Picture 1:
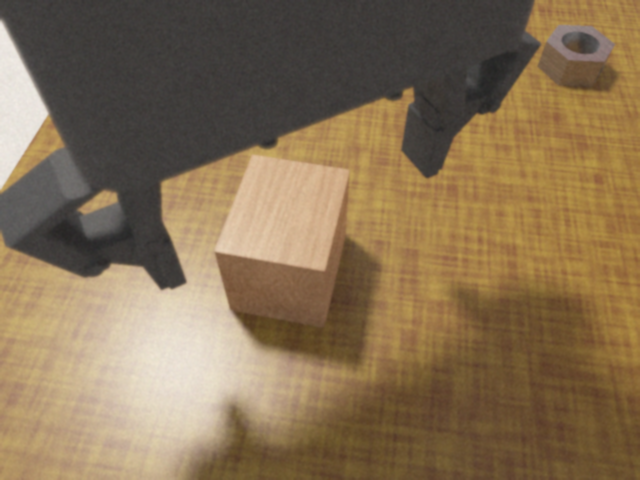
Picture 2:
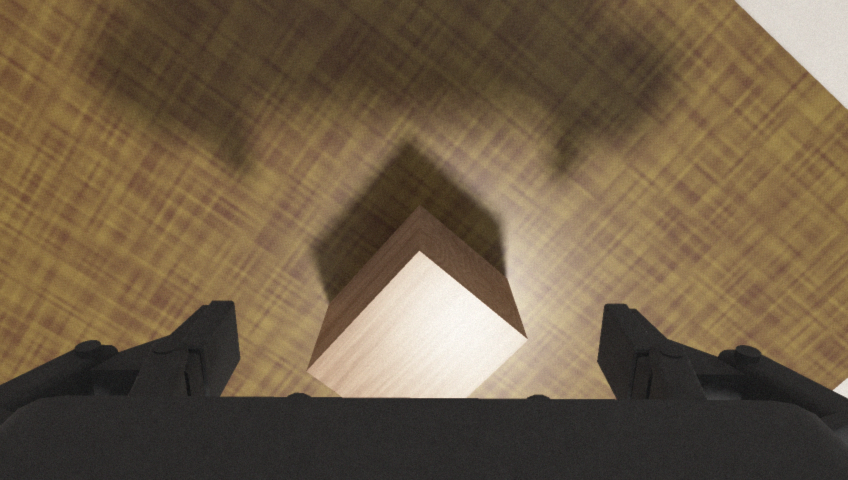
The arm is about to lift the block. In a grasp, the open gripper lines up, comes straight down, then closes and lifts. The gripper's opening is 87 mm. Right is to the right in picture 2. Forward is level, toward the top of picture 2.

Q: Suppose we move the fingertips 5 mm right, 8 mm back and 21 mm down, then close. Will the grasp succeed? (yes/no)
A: yes

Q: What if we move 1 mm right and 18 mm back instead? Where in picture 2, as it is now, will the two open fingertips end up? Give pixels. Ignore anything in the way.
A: (251, 393) and (598, 396)

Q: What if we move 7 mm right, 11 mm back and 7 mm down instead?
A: (278, 354) and (615, 357)

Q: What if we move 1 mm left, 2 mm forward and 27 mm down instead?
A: (260, 277) and (570, 280)

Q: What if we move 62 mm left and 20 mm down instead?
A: (30, 294) and (350, 297)
